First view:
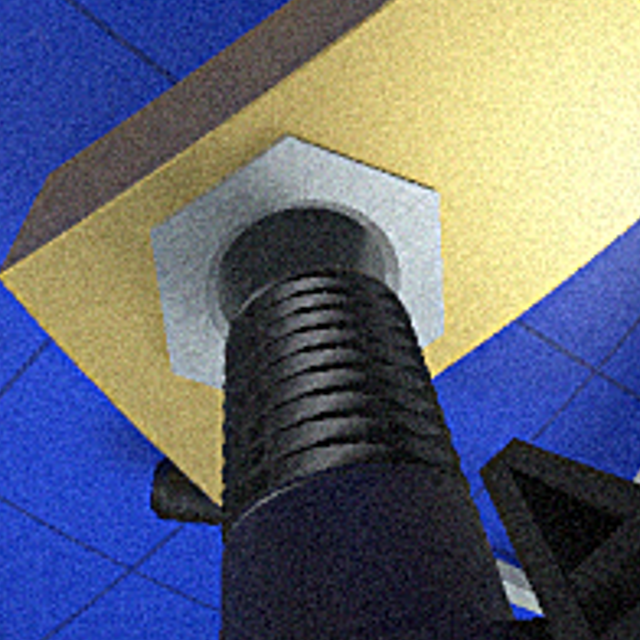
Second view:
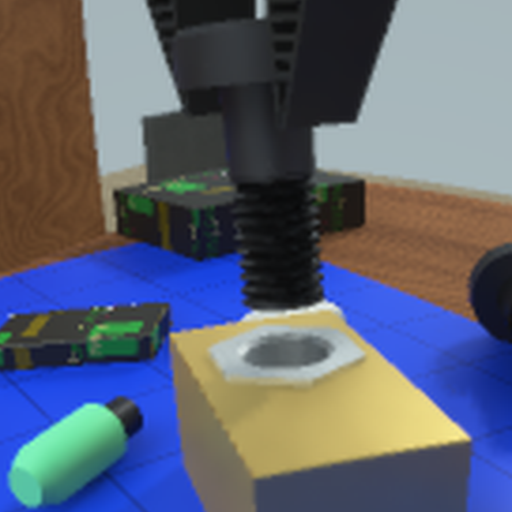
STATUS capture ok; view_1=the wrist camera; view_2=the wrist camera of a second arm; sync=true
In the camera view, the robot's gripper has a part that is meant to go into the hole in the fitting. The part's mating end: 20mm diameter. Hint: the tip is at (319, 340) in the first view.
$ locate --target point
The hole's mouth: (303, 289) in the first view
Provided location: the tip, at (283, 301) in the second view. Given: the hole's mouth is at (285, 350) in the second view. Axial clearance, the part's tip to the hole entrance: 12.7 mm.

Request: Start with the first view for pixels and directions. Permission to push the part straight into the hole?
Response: No. Swing the part's back end 4° right and 3° closer to the camera, pivoting on its tip. Then slide it straight in.
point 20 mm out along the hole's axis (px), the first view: (330, 376)
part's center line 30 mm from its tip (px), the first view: (351, 545)
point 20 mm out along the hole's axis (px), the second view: (282, 272)
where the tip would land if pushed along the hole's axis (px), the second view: (285, 350)
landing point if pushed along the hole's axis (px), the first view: (303, 289)
